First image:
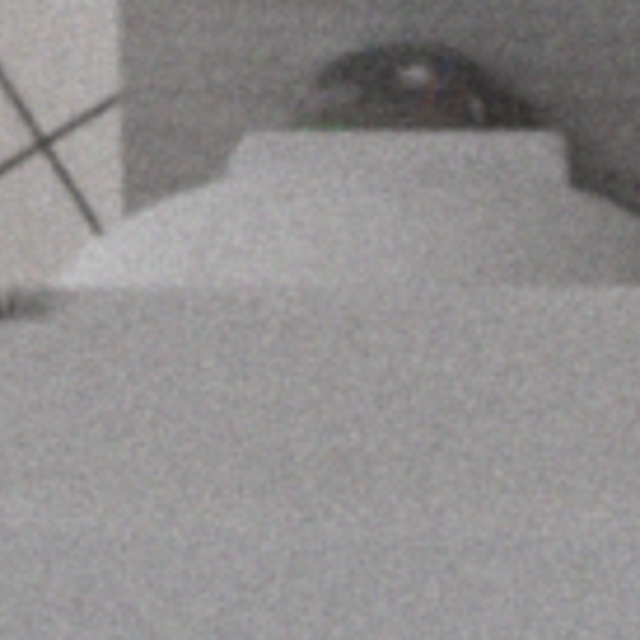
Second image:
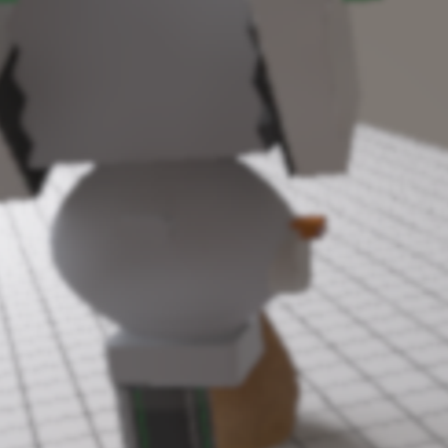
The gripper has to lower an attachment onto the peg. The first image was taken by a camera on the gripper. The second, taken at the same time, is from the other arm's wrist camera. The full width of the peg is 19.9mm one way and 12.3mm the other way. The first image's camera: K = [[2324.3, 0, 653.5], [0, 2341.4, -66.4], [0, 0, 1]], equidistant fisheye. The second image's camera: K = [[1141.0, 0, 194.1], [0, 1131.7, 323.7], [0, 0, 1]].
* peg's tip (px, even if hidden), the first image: (341, 255)
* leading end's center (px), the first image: (406, 246)
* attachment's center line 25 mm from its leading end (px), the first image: (382, 338)
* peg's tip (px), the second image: (159, 378)
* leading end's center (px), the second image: (186, 367)
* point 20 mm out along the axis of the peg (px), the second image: (146, 284)
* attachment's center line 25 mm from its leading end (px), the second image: (172, 248)
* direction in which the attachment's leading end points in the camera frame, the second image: [0.11, 0.94, 0.31]
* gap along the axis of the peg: 1.8 mm
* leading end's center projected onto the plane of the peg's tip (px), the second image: (188, 375)
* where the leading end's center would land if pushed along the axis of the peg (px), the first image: (407, 240)
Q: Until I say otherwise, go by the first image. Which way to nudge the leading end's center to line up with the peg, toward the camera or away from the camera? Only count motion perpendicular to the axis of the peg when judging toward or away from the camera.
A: away
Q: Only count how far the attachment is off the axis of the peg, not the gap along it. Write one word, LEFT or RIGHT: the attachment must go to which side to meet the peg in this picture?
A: LEFT
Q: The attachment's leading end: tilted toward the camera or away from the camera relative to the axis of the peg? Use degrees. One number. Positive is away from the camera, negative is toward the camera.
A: 0
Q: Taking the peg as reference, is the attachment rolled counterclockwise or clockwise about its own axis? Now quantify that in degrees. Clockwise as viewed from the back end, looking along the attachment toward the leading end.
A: counterclockwise, 1°
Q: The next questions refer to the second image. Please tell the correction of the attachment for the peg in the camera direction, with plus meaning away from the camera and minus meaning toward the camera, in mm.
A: +0.8 mm
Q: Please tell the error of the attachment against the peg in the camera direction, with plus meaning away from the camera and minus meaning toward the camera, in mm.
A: -0.8 mm
